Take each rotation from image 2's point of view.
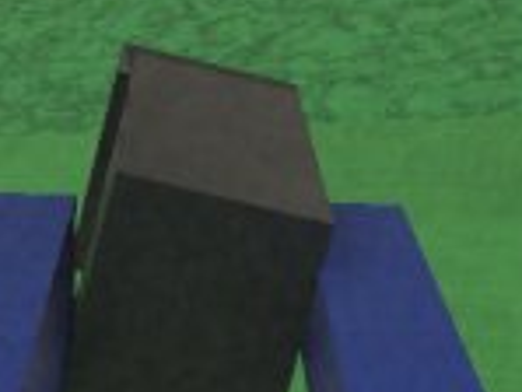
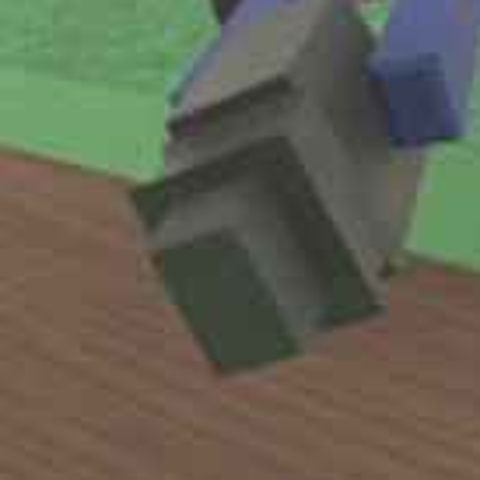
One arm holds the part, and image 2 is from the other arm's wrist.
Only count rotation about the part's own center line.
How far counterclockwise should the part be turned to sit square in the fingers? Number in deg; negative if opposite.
-13
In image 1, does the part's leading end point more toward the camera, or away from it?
Away
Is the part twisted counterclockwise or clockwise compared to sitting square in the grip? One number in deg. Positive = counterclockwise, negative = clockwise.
13
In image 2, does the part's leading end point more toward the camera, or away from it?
Toward
